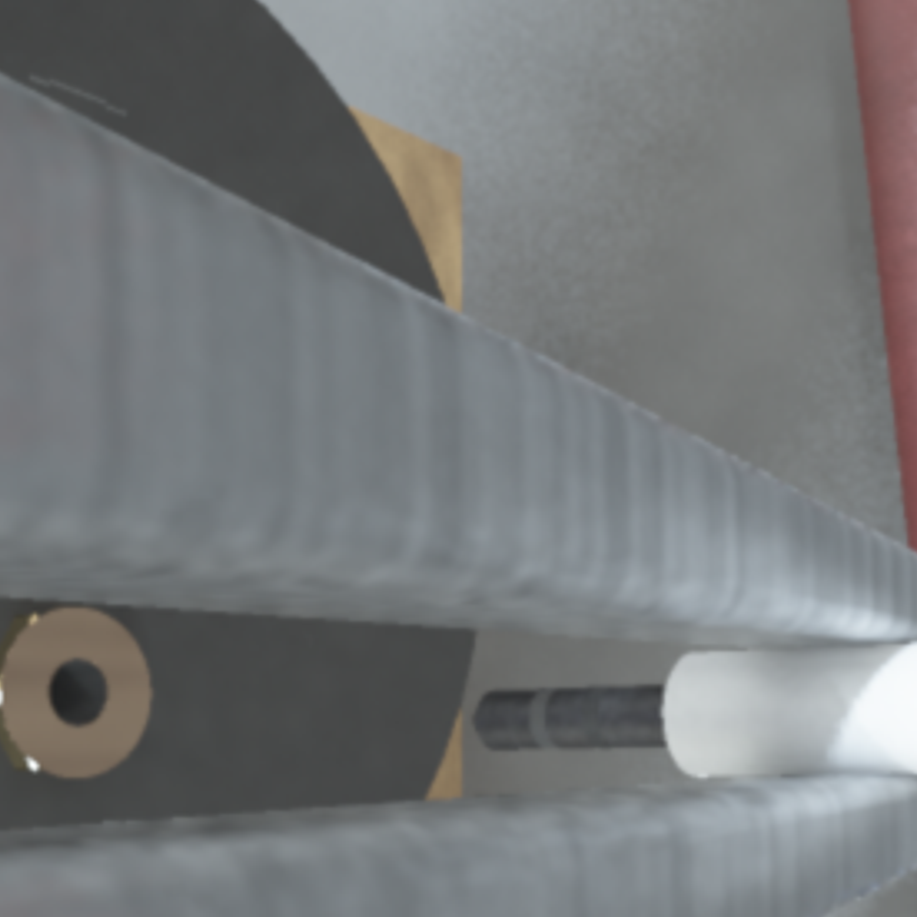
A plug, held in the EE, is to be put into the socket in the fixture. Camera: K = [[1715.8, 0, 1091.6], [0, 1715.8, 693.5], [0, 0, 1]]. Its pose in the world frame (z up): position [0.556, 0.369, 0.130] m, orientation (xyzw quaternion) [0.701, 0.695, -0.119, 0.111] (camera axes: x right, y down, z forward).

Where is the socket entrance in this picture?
(78, 692)

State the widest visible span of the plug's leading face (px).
42 px

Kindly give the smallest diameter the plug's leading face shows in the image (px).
27 px

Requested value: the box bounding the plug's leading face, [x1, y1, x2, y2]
[473, 699, 501, 741]

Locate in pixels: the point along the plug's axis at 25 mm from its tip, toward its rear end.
(877, 709)

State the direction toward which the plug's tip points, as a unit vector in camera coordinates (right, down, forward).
[-0.95, 0.03, 0.32]

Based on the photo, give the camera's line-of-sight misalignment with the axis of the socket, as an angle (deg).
41 deg

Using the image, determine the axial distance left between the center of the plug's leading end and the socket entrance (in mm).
20.0 mm

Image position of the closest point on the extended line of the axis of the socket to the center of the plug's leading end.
(366, 688)

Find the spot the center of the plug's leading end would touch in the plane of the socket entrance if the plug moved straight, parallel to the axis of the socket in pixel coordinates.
(217, 722)

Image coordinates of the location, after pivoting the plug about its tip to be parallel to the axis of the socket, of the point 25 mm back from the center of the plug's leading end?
(878, 718)

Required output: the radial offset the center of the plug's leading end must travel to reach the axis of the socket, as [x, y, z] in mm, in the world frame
[-1.7, 0.0, 9.8]

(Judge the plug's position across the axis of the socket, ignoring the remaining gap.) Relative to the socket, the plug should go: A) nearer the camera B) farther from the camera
A

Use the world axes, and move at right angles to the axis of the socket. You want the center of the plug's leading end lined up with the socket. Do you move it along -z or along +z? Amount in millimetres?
+z, 9.8 mm
